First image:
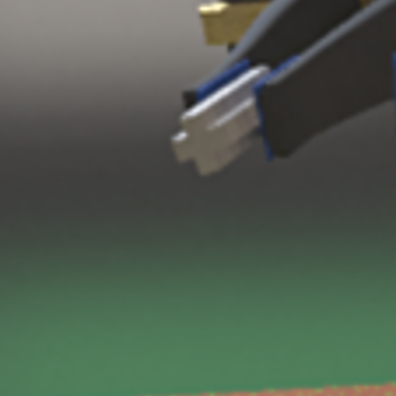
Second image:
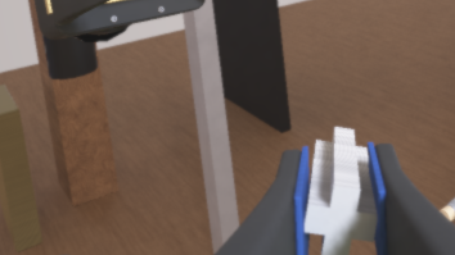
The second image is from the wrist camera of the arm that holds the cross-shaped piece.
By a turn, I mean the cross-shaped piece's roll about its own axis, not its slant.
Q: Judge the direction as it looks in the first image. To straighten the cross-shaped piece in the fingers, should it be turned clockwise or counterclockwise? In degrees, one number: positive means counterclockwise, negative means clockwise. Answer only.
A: -12.5

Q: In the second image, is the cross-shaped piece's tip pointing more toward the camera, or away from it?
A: Away
